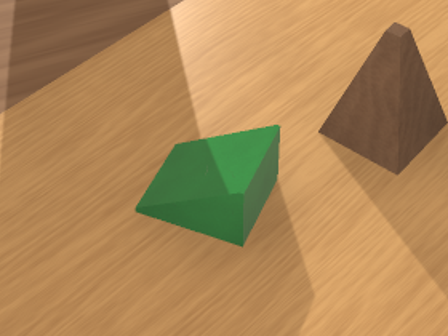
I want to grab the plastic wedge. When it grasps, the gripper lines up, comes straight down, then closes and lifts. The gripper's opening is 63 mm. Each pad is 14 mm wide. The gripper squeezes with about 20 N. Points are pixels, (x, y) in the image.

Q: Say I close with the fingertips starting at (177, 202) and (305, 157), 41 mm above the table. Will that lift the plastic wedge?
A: No.
